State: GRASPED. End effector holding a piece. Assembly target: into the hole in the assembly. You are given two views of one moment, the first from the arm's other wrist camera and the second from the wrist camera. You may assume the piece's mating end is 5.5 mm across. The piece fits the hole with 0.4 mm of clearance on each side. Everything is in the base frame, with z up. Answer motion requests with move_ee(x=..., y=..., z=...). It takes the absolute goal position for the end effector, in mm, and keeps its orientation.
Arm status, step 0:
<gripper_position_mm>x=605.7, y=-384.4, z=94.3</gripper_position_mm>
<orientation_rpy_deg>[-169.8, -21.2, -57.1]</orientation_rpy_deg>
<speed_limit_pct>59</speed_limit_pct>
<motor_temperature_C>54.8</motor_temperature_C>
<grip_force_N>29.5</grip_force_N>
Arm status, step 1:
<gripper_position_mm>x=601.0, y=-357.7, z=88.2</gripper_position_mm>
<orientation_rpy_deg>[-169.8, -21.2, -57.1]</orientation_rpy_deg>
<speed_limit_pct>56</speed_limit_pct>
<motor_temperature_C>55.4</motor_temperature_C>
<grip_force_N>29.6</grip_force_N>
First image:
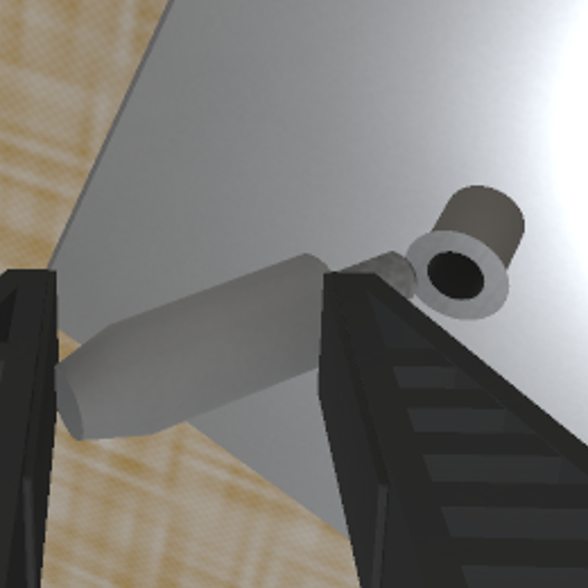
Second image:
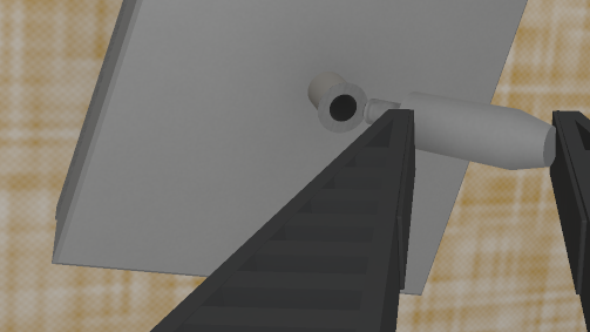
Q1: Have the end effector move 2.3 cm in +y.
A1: move_ee(x=601.0, y=-334.7, z=88.2)

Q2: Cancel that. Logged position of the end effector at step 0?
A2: x=605.7, y=-384.4, z=94.3
